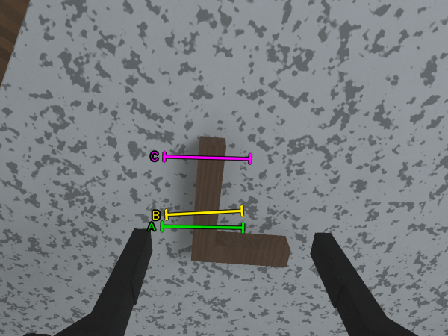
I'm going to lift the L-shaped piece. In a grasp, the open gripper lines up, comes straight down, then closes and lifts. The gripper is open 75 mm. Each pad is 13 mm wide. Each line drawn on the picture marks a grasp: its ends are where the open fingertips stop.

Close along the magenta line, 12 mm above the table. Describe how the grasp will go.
It's held firmly, and lifts cleanly.
